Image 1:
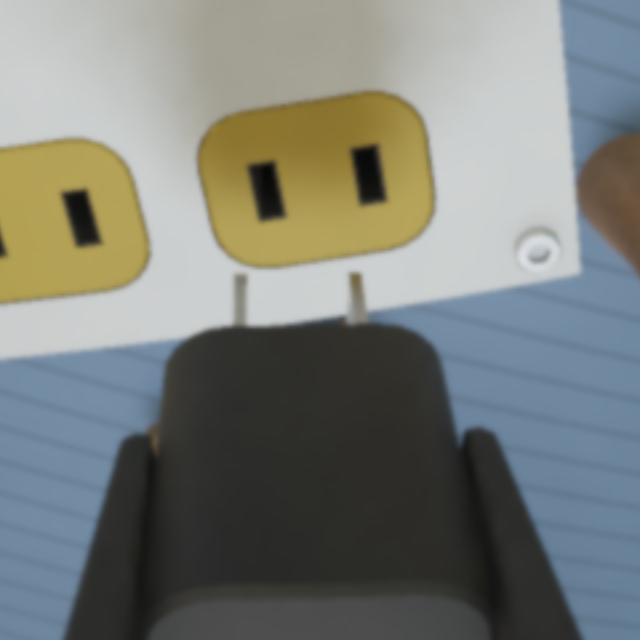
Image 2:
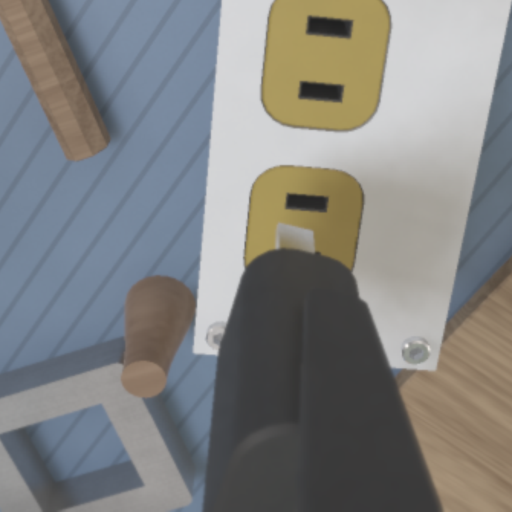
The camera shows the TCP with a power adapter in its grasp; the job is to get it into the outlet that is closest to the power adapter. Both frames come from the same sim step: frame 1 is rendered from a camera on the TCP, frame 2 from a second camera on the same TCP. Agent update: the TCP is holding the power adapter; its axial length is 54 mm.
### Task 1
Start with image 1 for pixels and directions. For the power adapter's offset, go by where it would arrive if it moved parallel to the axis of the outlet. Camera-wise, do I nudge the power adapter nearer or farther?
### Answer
nearer

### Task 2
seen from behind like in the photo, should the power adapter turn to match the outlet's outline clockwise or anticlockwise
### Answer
anticlockwise

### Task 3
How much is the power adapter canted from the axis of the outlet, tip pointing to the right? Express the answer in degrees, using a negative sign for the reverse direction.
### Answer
0

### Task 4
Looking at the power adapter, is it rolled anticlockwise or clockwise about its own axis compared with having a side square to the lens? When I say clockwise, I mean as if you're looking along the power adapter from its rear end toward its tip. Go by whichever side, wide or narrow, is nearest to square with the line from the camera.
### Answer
clockwise

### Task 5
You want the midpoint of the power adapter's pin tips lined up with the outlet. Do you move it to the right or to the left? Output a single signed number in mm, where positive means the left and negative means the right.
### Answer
-3
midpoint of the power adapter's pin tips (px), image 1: (297, 294)
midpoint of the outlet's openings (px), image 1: (317, 183)
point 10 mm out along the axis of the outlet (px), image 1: (321, 225)
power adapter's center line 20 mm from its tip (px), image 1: (303, 404)
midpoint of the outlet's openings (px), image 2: (303, 230)
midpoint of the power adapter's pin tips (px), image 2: (284, 259)
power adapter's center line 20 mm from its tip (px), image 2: (286, 332)
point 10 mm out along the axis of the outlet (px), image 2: (305, 258)
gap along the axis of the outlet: 17 mm
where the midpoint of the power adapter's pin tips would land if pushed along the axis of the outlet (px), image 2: (283, 212)
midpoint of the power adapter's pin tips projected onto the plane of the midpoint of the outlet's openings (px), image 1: (294, 219)

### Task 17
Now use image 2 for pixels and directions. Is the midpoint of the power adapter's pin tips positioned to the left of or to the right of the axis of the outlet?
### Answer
left

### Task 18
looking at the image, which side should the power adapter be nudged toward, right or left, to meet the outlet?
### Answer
right

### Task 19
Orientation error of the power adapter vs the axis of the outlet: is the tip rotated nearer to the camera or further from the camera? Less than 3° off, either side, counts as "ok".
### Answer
ok
